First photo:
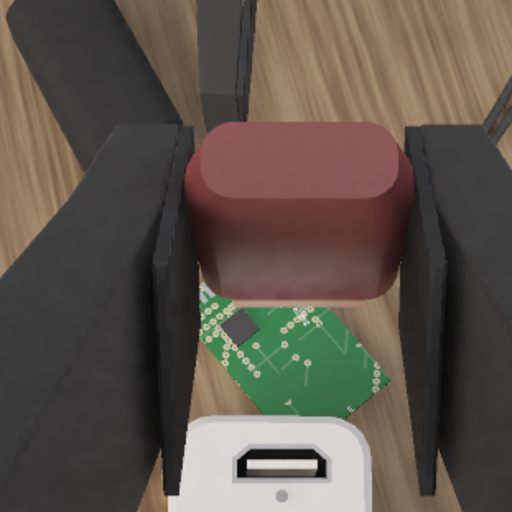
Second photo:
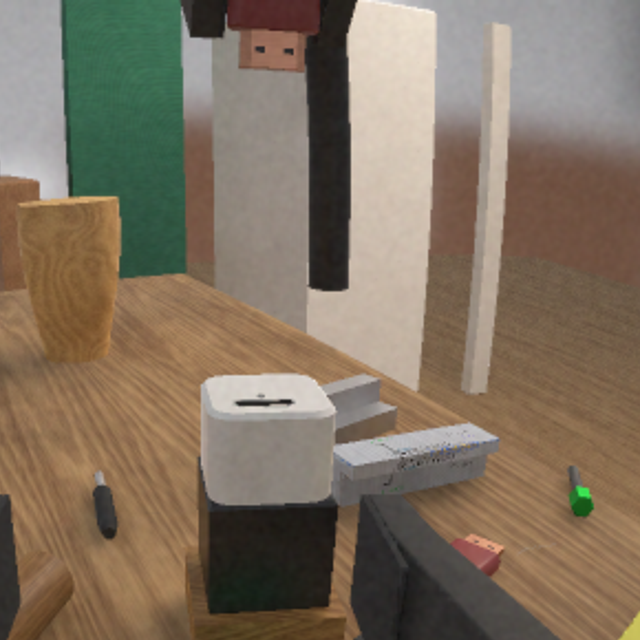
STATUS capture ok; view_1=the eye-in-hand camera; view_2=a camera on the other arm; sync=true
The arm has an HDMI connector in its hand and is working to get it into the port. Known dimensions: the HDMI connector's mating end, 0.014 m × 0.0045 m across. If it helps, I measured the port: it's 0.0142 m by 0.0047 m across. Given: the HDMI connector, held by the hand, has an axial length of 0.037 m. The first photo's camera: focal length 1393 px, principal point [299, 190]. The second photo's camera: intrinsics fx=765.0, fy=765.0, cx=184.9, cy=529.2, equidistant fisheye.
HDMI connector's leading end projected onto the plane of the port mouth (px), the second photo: [269, 411]
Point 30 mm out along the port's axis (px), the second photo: [266, 283]
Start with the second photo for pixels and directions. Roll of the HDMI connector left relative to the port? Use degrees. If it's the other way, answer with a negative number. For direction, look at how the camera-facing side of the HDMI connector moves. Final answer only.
0
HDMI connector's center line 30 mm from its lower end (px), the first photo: [299, 189]
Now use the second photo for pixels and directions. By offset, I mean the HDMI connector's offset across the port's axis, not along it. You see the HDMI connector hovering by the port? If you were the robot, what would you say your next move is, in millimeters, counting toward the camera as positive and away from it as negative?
-5.6 mm
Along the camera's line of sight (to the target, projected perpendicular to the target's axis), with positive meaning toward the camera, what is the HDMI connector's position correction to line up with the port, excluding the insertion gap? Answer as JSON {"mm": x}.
{"mm": -5.6}
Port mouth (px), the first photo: [281, 463]
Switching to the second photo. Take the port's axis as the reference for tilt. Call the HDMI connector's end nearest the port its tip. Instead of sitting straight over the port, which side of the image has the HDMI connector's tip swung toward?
Left
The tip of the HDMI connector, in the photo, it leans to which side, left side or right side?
left
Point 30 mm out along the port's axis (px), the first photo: [287, 428]
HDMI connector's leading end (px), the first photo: [299, 287]
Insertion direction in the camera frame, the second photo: [0.02, 0.88, 0.48]
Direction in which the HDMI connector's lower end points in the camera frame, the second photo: [-0.02, 0.88, 0.48]
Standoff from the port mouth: 79.8 mm
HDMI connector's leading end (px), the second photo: [271, 70]
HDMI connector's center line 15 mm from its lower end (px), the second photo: [273, 5]
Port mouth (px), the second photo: [264, 403]
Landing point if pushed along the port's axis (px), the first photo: [280, 427]
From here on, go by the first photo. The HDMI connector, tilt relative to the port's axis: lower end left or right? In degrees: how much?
Right, 2°
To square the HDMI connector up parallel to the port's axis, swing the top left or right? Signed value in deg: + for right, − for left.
2
